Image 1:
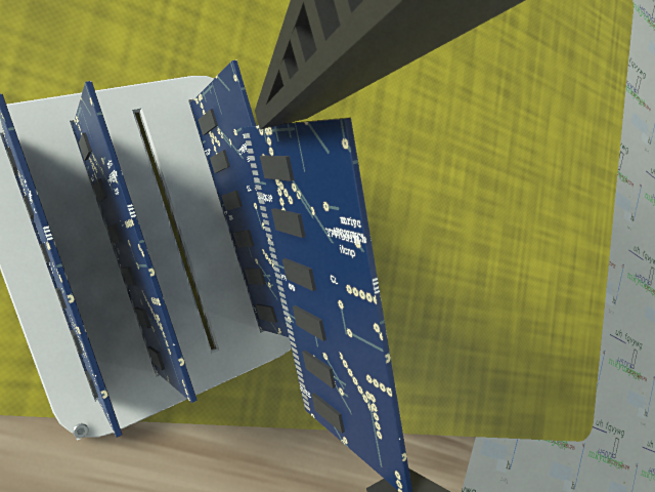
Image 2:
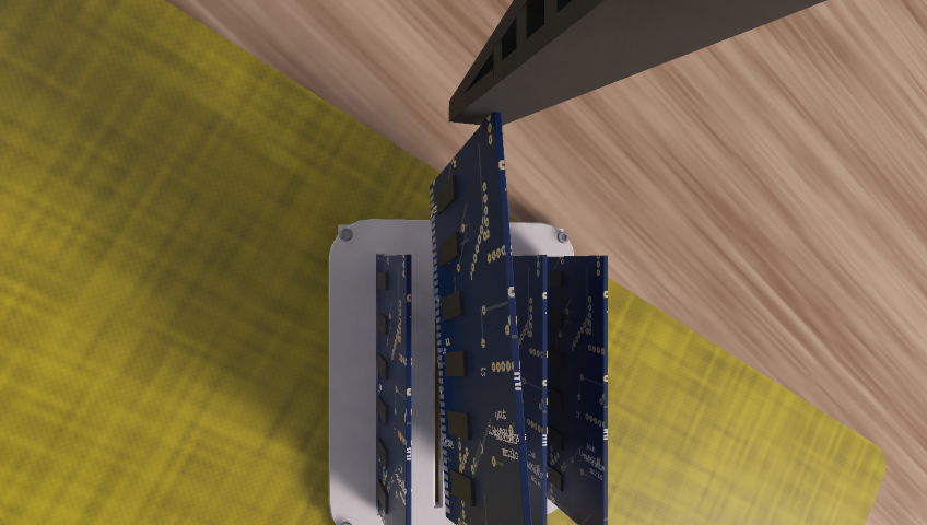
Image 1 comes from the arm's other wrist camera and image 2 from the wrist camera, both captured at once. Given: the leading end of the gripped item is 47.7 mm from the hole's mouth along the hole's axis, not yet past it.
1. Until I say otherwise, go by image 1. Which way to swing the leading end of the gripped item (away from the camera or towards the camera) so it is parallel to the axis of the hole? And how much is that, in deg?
2° away
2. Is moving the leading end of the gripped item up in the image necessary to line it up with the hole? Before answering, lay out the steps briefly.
Leading end at [278, 279], hole at [177, 234]
Gap along the axis ≈ 47.7 mm
Pushed straight in, it lands at [226, 276]
Its miss has a component of 44.9 px down in the image
Scale that way ≈ 2.76 px/mm
Offset = 44.9 / 2.76 = 16.3 mm
=> Yes
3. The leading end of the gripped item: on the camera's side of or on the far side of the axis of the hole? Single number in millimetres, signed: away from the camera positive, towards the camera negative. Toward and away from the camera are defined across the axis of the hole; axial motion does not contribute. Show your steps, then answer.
Image 1: leading end at [278, 279], hole at [177, 234]
Image 2: leading end at [439, 343], hole at [438, 380]
Let g be the gap along the axis, d the offset away from image 1's camera, and s the offset downward in image 1
s ≈ 16.3 mm
In image 1 it looks 24.8 mm out along the axis: 0.24 g + 0.96 d - 0.17 s = 24.8
In image 2 it looks -5.5 mm out along the axis: 0.32 g - 0.87 d - 0.37 s = -5.5
Solving: g = 47.5 mm, d = 16.9 mm
=> 16.9
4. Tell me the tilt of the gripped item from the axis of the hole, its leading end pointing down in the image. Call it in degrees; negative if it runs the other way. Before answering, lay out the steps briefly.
Leading end at [278, 279]
50 mm back along its center line: [381, 328]
If it were straight, that would be at [375, 285]
The difference has a component of 44.5 px down in the image
At about 4.76 px/mm, that's 44.5 / 4.76 = 9.3 mm
Its rear end leans asin(9.3 / 50) = 11° that way, so its leading end points up in the image
=> -11
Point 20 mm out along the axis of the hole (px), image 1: [192, 230]
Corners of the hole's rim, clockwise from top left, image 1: [136, 116], [142, 115], [215, 344], [210, 346]
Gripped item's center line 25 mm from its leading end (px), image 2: [469, 336]
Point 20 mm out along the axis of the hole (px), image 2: [454, 392]
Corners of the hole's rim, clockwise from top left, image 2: [435, 260], [440, 260], [440, 500], [435, 501]
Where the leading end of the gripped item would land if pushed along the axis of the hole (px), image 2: [403, 325]
